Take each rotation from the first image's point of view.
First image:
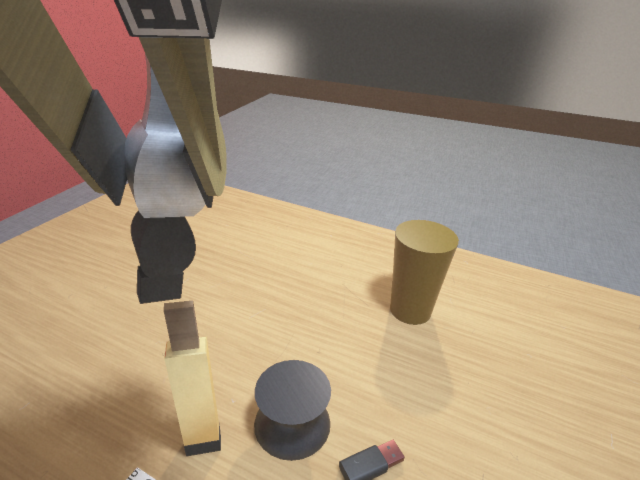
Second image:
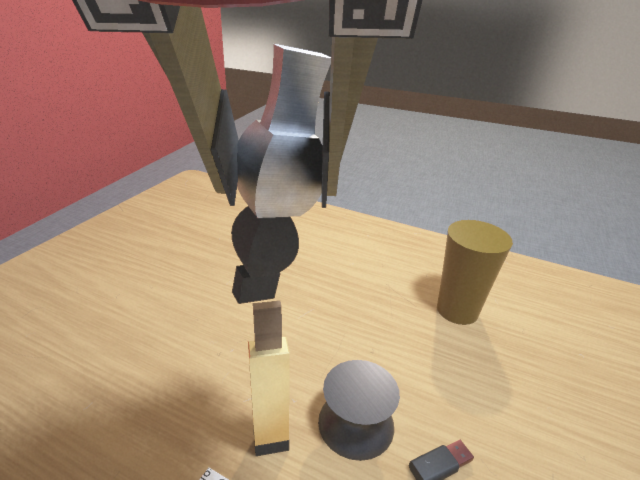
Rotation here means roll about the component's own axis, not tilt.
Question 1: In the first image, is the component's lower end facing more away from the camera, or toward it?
Away
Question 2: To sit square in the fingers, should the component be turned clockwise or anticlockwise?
Clockwise
